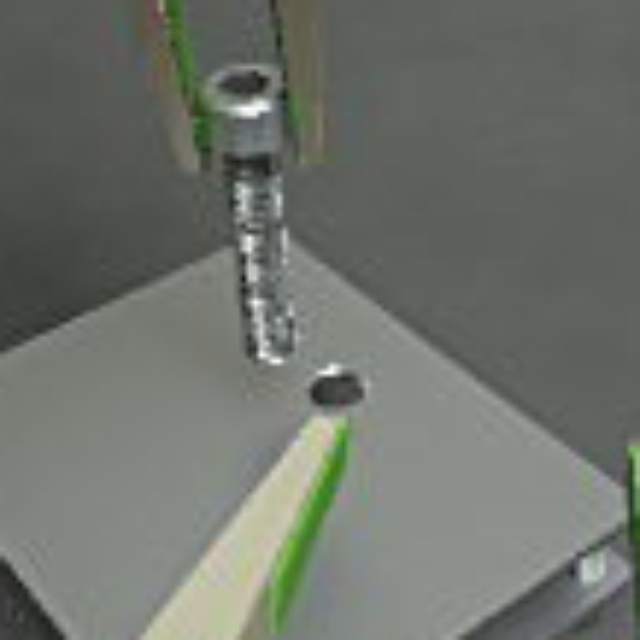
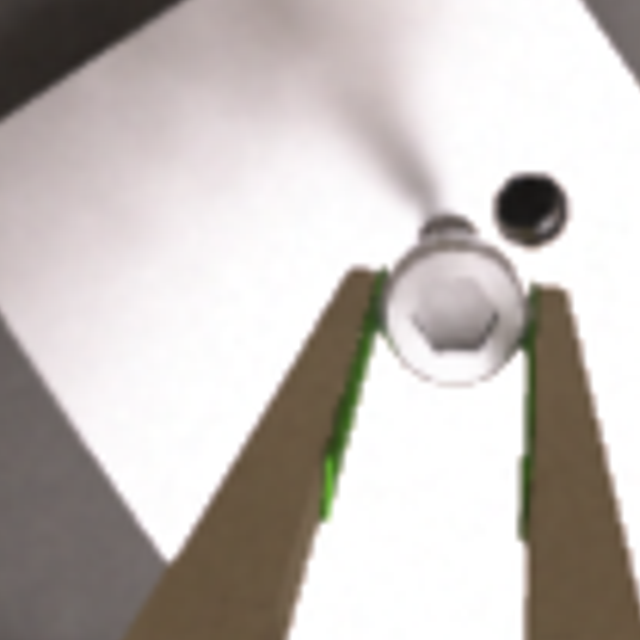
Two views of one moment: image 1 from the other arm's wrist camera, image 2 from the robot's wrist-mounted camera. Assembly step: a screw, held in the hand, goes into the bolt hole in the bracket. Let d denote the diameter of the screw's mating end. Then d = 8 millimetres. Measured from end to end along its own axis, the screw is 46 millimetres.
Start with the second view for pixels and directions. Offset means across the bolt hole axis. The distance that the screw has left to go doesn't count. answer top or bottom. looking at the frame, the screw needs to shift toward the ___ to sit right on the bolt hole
top

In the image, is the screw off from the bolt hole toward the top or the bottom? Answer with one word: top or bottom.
bottom

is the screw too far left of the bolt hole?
yes

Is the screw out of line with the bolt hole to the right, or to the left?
left
